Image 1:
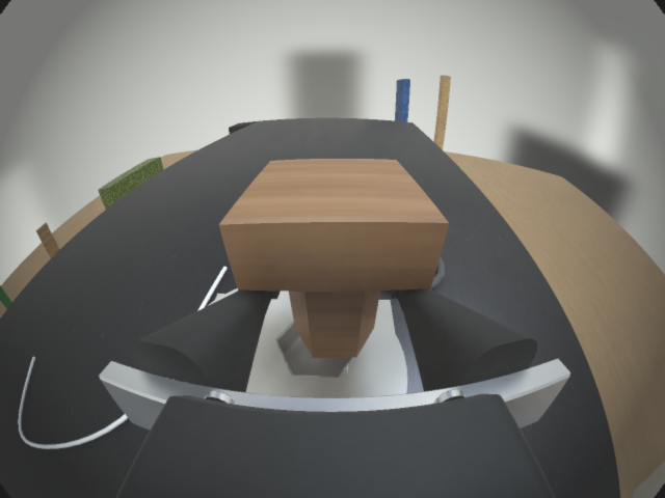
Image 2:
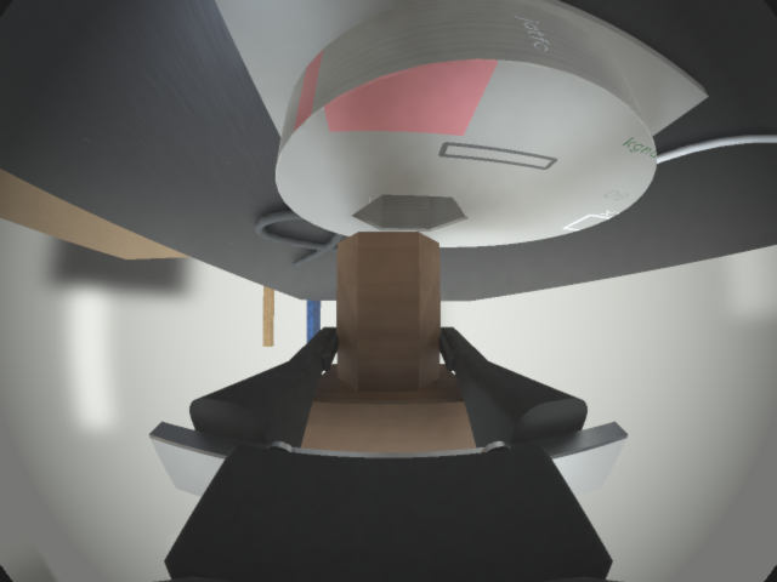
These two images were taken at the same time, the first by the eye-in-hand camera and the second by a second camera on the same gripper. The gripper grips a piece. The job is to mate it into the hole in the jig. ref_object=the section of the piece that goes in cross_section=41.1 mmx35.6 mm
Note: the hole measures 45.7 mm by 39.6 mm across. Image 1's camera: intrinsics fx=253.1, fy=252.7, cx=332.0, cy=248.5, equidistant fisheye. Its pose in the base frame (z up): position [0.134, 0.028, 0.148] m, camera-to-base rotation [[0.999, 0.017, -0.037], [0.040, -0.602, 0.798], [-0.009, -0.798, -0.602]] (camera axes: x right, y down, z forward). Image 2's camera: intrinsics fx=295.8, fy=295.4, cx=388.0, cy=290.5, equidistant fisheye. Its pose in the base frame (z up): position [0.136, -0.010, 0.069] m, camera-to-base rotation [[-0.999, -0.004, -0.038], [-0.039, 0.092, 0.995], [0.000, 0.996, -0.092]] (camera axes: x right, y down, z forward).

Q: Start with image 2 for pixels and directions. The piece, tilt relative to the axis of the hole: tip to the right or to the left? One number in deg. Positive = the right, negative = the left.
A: 0.1
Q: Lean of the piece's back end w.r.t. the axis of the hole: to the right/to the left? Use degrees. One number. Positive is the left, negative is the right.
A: 0.1
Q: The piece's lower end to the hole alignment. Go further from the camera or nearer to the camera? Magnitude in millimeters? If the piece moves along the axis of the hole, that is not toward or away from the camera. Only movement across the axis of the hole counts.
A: 1.6 mm nearer
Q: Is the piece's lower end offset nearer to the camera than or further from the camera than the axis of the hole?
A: Further
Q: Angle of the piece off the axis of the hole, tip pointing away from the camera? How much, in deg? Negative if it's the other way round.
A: -2.5
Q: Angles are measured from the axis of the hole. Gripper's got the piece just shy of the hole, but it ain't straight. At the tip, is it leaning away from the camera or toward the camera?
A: Toward
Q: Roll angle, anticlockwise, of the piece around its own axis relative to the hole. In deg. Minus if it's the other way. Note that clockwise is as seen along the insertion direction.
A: 2.2
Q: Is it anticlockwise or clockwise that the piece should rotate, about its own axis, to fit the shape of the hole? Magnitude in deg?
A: 2.2° clockwise
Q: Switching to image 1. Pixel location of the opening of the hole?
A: (317, 342)
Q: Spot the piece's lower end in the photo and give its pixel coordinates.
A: (334, 328)
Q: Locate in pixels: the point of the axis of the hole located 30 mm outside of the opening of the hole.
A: (314, 308)
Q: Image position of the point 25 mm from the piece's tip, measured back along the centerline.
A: (334, 295)
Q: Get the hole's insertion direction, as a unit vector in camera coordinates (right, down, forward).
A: [0.01, 0.80, 0.60]
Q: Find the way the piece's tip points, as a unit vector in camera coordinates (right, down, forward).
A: [0.01, 0.82, 0.57]
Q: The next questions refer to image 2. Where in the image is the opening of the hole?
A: (411, 216)
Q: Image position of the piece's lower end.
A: (388, 242)
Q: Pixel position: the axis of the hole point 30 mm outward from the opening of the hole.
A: (412, 290)
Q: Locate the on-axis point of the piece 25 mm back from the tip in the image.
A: (388, 305)
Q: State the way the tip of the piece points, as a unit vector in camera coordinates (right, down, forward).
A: [0.00, -1.00, 0.05]
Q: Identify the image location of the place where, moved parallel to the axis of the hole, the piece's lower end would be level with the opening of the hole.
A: (388, 217)
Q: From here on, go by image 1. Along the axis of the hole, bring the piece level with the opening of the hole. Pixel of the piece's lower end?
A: (334, 339)
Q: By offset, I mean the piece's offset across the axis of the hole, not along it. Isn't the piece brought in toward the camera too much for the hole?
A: No
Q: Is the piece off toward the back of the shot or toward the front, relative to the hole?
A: Toward the back
